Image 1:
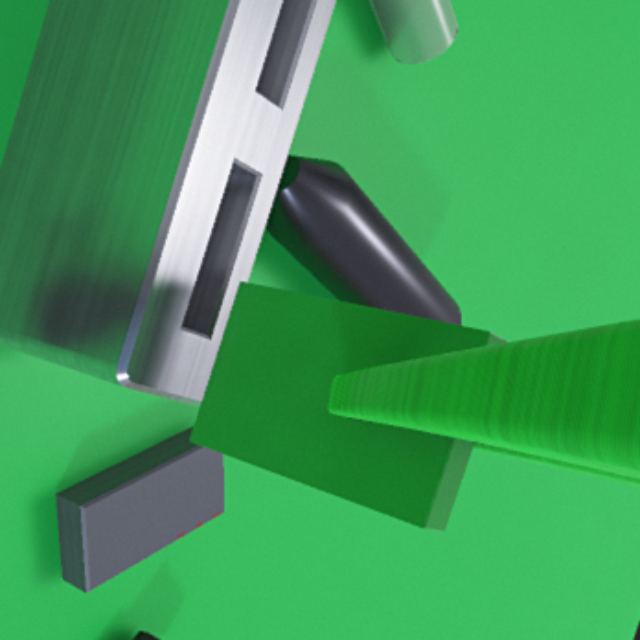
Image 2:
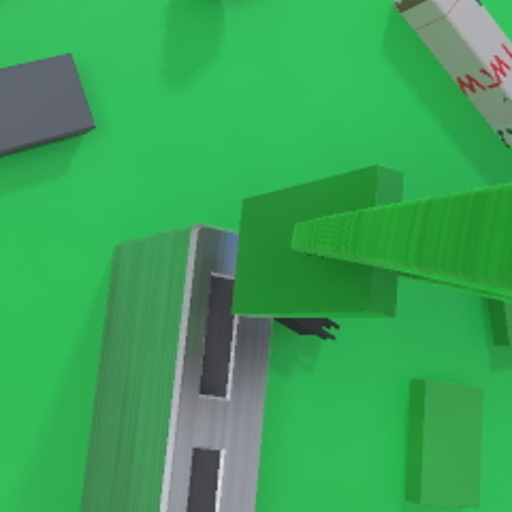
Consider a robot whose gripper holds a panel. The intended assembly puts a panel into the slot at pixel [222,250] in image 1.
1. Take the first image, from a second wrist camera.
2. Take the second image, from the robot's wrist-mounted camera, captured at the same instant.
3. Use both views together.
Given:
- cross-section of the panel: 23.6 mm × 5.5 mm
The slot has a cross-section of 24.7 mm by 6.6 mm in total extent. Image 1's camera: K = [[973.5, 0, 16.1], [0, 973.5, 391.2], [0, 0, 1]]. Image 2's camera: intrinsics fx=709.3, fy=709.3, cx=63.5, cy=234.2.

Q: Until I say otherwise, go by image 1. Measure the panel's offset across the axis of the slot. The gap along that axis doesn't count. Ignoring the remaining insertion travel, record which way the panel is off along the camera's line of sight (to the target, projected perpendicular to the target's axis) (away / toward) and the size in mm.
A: Toward, 1.6 mm
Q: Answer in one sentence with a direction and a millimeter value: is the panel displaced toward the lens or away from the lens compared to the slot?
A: It is displaced 1.6 mm toward the lens.
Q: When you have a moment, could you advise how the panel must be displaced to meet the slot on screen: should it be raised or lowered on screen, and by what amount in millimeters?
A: Raised, 15.9 mm
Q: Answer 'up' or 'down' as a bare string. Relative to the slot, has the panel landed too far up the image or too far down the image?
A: down
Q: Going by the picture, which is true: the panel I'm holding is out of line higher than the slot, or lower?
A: lower
